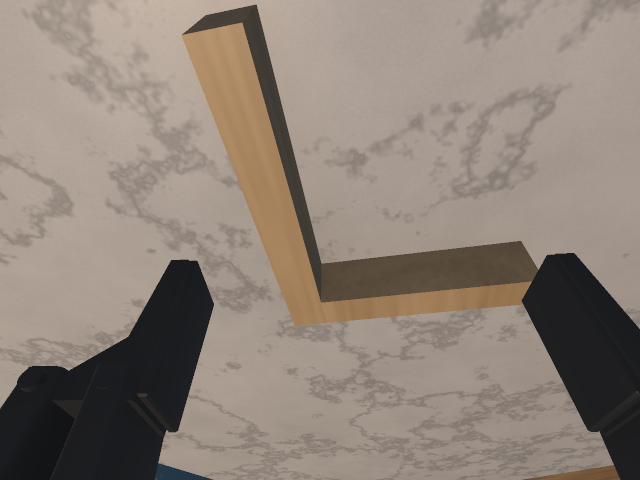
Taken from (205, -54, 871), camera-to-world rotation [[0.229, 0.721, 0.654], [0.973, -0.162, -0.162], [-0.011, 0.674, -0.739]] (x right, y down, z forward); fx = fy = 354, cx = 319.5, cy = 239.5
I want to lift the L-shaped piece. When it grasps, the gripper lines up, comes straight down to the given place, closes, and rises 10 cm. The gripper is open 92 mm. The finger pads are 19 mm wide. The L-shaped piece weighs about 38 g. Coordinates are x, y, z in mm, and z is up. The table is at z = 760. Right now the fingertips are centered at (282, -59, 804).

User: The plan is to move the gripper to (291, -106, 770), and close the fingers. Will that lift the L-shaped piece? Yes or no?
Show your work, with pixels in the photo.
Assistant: Open fingertips: (128, 246) and (361, 242)
Their height above the table: 10 mm
Way in: clear.
The fingers overlap it by 12 mm from their tips.
Width at the pads: 13 mm
Once gripped, the pads press on it head-on.
Weight: about 38 g
Center of mass: (347, 241), 21 mm horizontally from the middle of where it's gripped
The pads can hold that.
Answer: Yes

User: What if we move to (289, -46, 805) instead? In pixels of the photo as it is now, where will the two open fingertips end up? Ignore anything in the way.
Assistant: (256, 293) and (578, 289)

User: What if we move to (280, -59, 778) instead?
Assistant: (223, 218) and (498, 212)

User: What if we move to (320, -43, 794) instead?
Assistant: (296, 320) and (547, 317)
